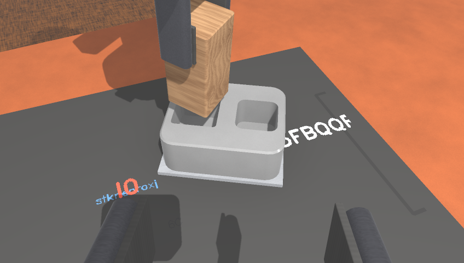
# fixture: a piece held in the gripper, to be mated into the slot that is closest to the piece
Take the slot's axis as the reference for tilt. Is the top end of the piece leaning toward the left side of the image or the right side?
Right side
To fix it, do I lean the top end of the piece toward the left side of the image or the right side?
Left side
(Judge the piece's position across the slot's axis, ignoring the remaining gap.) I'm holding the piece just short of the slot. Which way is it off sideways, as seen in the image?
Right.
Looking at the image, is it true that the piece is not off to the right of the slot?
No
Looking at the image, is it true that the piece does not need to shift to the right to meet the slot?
Yes
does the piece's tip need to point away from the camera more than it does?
no
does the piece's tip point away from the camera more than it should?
yes
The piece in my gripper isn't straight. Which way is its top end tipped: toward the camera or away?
Toward the camera.
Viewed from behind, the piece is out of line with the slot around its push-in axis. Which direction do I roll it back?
Counterclockwise
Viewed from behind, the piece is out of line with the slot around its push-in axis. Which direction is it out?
Clockwise
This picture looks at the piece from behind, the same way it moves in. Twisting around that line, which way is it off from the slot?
Clockwise.
